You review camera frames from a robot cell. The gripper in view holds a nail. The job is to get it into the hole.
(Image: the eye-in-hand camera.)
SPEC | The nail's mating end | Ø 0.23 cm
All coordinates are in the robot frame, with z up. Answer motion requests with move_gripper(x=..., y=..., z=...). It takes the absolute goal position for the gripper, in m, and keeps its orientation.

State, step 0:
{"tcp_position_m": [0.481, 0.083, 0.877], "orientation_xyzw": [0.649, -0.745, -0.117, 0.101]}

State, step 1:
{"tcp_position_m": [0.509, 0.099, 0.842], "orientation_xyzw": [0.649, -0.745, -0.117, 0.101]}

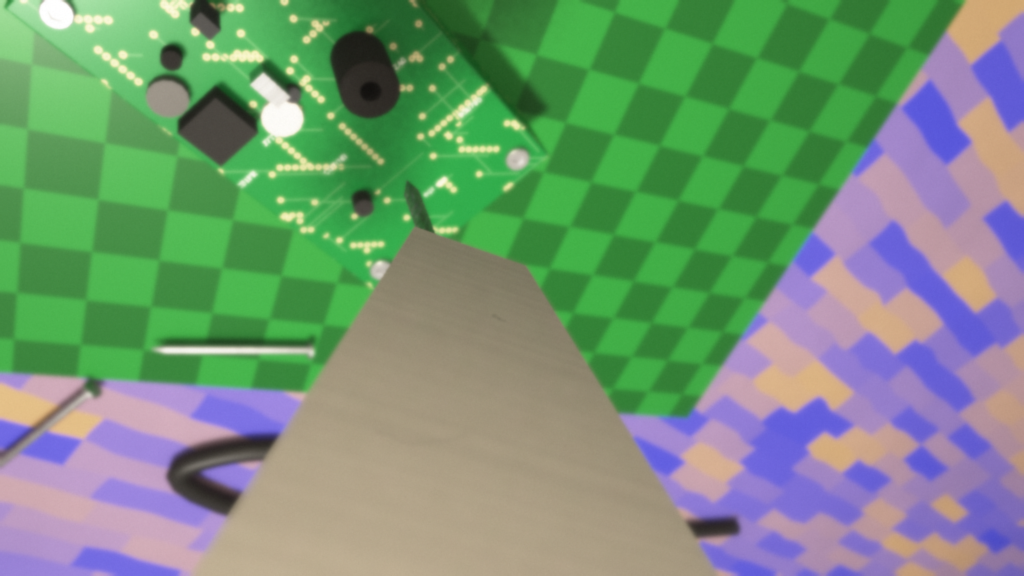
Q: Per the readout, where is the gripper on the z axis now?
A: 0.842 m

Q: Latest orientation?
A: [0.649, -0.745, -0.117, 0.101]

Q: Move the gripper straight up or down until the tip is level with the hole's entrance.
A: move_gripper(x=0.509, y=0.099, z=0.810)
